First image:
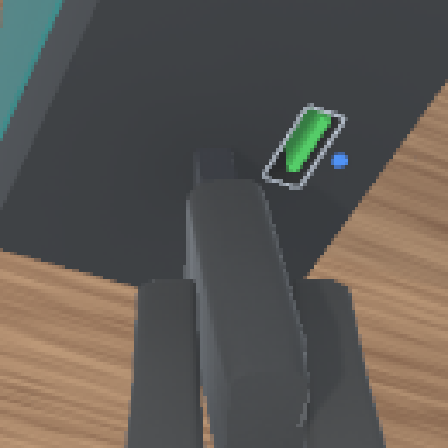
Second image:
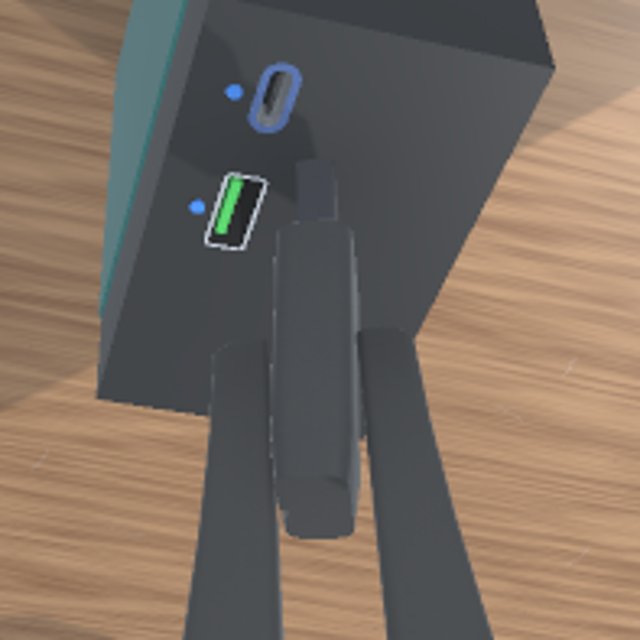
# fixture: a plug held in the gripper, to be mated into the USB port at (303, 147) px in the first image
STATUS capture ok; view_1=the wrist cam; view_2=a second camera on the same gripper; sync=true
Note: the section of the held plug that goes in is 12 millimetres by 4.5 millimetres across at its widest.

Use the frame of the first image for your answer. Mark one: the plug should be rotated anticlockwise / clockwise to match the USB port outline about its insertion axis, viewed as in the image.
clockwise
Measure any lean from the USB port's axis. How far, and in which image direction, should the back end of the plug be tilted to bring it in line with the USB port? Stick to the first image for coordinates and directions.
6° to the left
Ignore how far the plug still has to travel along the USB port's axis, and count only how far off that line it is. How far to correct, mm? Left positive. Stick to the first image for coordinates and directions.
-12.1 mm
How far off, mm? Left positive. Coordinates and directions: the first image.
12.1 mm
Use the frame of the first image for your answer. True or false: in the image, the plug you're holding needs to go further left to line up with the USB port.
False
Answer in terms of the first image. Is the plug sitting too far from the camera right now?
Yes
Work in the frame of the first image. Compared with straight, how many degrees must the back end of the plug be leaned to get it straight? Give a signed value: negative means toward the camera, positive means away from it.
+9°
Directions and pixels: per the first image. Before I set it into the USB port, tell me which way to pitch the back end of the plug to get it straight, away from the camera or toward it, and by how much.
Away from the camera by 9°
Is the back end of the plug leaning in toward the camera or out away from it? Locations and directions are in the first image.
toward
